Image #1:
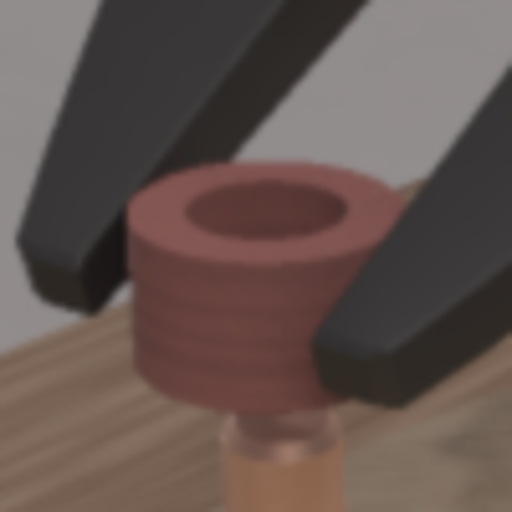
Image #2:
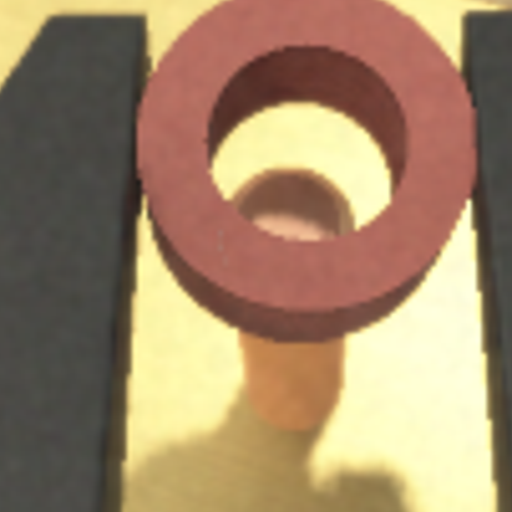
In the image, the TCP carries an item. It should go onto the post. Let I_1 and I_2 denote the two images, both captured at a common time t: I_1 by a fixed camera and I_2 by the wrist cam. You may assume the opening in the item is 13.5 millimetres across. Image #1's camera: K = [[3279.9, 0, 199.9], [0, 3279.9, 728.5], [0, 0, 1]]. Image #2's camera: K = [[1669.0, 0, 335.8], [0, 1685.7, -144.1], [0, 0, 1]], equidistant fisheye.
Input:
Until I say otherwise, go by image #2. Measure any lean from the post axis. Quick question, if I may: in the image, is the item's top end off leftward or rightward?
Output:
It is off 2.5° rightward.
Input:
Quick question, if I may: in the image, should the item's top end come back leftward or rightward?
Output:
It should come back 2.5° leftward.
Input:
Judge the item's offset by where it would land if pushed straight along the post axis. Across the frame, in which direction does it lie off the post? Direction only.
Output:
right
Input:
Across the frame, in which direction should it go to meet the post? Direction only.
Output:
left
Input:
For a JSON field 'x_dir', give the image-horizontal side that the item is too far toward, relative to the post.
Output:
right
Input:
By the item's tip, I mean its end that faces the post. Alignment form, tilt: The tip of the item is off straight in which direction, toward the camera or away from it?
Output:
The tip is off straight by 5.4° away from the camera.
